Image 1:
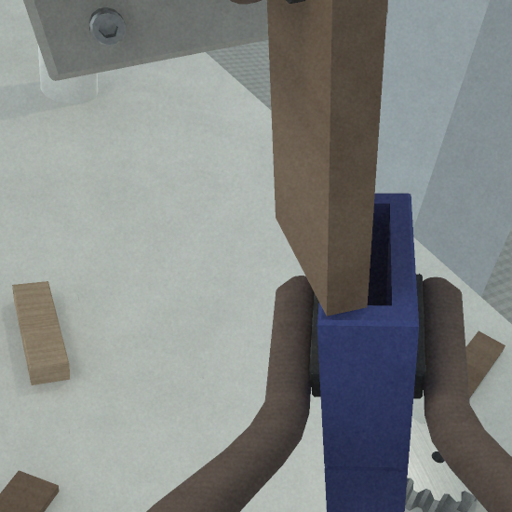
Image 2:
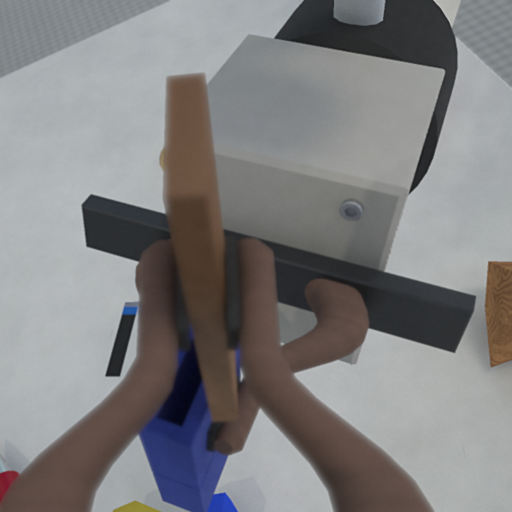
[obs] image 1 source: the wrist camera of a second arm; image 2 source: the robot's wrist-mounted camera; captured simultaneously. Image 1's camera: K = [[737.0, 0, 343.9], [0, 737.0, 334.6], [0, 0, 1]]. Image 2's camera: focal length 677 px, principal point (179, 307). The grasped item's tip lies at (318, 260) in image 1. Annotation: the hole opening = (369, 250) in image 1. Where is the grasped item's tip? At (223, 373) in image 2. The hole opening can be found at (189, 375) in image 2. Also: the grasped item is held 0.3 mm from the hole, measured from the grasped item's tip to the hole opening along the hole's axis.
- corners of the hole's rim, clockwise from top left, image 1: (349, 203), (389, 203), (392, 305), (344, 305)
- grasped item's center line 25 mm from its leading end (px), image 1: (319, 33)
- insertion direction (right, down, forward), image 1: [0.01, 0.73, 0.69]
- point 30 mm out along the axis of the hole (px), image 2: (174, 282)
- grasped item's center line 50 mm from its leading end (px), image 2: (193, 182)
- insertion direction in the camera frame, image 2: [0.08, 0.53, 0.84]
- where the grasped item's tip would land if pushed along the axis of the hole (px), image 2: (223, 373)
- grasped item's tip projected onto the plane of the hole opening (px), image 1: (318, 262)

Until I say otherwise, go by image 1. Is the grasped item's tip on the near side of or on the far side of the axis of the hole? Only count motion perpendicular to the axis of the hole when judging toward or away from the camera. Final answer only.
near side

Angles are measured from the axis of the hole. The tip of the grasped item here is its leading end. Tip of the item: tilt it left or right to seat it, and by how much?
Right by 2°

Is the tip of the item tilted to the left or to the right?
The tip is tilted to the left.

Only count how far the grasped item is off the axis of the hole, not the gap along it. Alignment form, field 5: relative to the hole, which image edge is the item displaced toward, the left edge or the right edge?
Left edge

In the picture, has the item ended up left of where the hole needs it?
Yes

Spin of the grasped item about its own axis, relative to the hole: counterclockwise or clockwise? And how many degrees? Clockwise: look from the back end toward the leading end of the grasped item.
counterclockwise, 22°

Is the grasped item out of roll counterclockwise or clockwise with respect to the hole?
counterclockwise

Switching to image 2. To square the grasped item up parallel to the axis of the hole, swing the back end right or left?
right

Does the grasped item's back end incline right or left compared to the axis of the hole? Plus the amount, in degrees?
left, 2°
